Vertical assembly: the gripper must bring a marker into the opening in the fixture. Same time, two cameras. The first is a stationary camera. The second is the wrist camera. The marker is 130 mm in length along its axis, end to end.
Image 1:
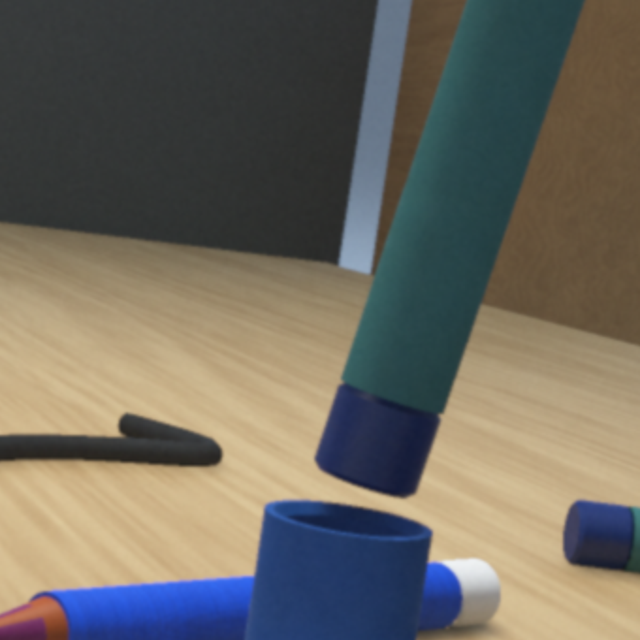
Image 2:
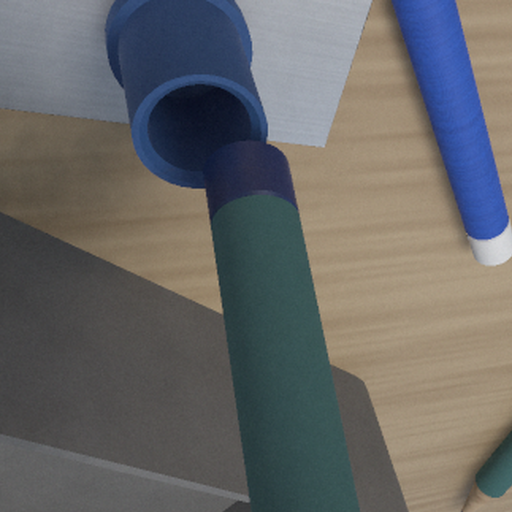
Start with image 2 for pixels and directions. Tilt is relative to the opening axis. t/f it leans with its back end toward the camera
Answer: false

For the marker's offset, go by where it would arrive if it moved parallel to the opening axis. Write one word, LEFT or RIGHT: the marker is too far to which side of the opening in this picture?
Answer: RIGHT

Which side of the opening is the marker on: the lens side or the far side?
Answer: the far side

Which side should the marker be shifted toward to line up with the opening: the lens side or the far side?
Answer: the lens side

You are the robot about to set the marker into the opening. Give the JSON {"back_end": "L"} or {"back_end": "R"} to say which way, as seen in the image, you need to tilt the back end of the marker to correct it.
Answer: {"back_end": "R"}

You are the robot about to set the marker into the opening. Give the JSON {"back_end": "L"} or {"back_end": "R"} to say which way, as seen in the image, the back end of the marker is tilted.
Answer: {"back_end": "L"}

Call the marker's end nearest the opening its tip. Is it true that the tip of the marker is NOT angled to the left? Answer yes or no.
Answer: yes
